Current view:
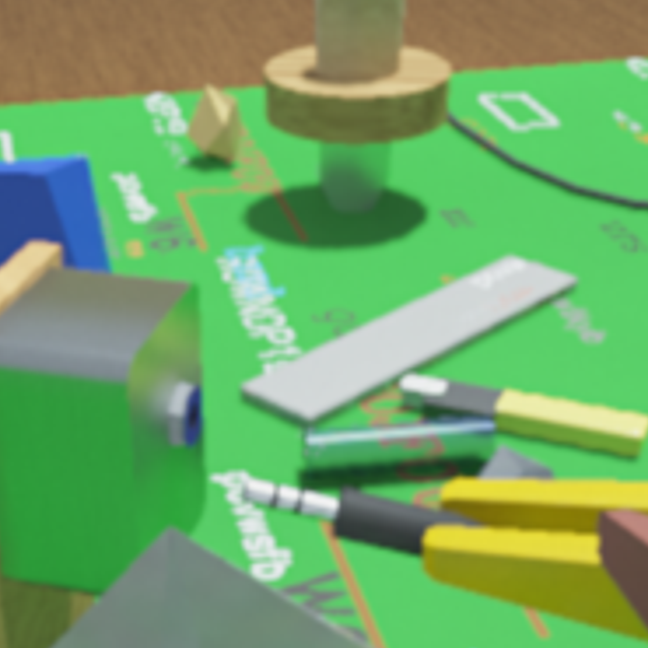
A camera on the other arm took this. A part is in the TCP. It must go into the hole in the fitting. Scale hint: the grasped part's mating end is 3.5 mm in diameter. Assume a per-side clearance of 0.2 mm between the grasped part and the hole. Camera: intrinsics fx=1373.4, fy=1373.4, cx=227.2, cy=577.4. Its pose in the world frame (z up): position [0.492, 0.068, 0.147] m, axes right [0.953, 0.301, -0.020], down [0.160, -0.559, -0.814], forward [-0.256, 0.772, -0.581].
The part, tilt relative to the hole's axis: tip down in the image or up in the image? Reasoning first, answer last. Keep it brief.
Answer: Tip at [242, 490]
20 mm back along its center line: [377, 522]
If it were straight, that would be at [379, 510]
The difference has a component of 12.7 px down in the image
At about 7.09 px/mm, that's 12.7 / 7.09 = 1.8 mm
Its rear end leans asin(1.8 / 20) = 5° that way, so its tip points up in the image
Answer: Up
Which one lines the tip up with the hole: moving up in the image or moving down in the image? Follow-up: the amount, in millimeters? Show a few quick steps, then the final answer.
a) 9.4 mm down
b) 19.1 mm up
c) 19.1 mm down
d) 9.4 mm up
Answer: Tip at [242, 490], hole at [193, 416]
Gap along the axis ≈ 7.8 mm
Pushed straight in, it lands at [190, 482]
Its miss has a component of 65.9 px down in the image
Scale that way ≈ 7.03 px/mm
Offset = 65.9 / 7.03 = 9.4 mm
Answer: d
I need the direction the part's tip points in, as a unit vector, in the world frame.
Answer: [-0.95, -0.21, 0.23]
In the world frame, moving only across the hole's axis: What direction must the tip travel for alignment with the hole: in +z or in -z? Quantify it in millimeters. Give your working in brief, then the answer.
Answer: Move down in the image ≈ -9.4 mm, along [0.00, -0.53, -0.85]
Move away from the camera ≈ -3.2 mm, along [0.00, 0.85, -0.53]
z: -9.4 × -0.85 + -3.2 × -0.53 = 9.7 mm
Answer: +z, 9.7 mm
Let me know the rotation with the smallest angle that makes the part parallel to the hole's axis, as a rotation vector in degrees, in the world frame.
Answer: [0, -14, -12]
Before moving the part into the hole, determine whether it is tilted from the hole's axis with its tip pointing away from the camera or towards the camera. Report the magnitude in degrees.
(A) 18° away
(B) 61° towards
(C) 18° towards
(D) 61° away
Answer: C
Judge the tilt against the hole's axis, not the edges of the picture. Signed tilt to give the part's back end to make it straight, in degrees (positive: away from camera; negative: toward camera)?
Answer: -18°
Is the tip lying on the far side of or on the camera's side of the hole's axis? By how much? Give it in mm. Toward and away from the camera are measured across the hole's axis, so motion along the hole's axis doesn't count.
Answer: Far side, 3.2 mm
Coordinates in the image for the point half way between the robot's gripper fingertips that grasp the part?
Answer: [433, 526]
